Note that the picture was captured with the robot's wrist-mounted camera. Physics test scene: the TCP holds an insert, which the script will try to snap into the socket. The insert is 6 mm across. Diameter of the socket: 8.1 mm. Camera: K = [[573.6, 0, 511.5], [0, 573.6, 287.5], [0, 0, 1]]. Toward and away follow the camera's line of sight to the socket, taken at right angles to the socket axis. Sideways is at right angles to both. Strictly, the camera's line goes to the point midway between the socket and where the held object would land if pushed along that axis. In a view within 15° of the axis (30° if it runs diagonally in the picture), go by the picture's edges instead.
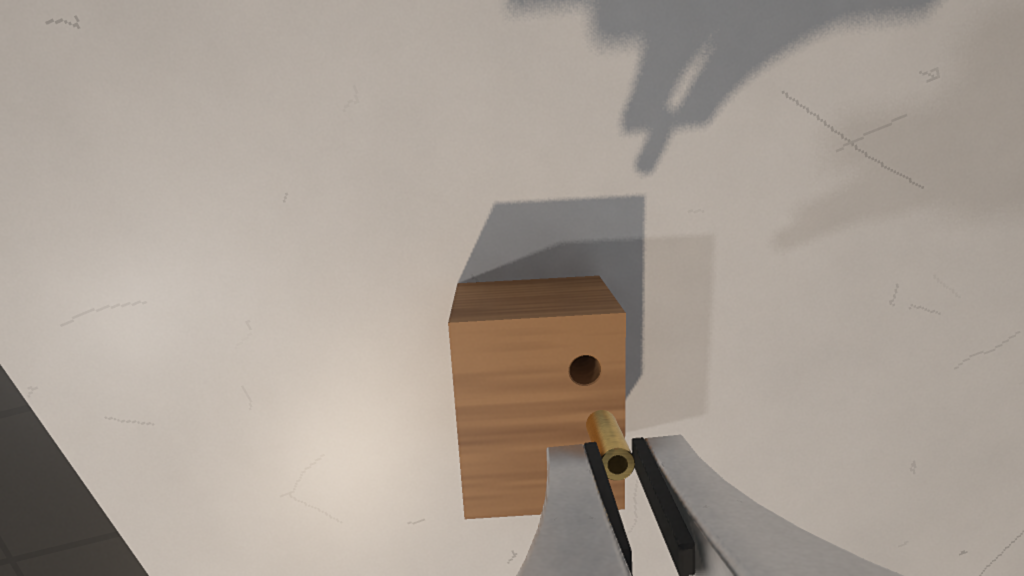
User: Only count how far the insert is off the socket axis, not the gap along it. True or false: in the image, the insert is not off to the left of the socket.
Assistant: False
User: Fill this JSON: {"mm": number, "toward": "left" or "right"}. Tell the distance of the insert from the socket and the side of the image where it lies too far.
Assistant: {"mm": 0.9, "toward": "left"}
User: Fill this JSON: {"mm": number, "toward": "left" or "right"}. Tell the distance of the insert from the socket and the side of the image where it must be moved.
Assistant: {"mm": 0.9, "toward": "right"}
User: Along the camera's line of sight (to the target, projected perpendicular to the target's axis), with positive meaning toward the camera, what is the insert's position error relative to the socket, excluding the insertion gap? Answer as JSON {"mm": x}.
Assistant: {"mm": 3.0}
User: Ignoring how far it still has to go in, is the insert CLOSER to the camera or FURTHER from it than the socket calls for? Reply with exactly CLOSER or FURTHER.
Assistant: CLOSER
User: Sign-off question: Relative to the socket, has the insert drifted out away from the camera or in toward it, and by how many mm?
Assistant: In toward the camera, 3.0 mm
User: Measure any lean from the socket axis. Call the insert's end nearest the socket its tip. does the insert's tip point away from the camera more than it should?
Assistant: yes
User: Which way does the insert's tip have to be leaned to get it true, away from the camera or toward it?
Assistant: Toward
